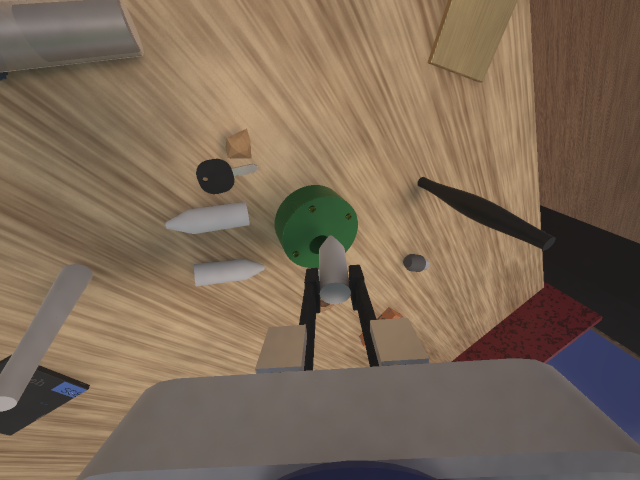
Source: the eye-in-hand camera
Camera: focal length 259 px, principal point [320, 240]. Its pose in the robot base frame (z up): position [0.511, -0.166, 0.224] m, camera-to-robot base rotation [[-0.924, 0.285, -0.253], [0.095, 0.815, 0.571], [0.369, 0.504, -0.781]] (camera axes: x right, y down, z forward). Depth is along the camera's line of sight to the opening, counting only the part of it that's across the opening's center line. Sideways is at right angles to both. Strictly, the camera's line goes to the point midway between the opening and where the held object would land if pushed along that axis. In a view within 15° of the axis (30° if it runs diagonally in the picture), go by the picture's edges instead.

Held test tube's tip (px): [330, 237]
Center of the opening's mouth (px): [320, 245]
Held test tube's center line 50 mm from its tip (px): [334, 279]
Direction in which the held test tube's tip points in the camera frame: [-0.01, -0.58, 0.81]
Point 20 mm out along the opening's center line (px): [328, 257]
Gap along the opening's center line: 22.3 mm
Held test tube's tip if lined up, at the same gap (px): [329, 258]
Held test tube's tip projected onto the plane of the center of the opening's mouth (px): [321, 225]
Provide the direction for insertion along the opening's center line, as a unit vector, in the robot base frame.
[0.00, 0.00, -1.00]
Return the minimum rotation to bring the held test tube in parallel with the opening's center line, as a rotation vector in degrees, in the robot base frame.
[1, -21, 0]
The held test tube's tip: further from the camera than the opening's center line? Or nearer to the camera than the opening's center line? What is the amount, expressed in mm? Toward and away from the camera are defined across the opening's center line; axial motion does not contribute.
Nearer, 18.3 mm
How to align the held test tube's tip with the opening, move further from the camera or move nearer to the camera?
Further
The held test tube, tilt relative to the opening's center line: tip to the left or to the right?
Right
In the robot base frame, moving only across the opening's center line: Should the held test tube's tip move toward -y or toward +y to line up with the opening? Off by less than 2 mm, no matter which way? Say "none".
+y
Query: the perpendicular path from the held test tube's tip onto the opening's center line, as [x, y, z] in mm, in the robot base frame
[2.9, 21.6, 0.0]
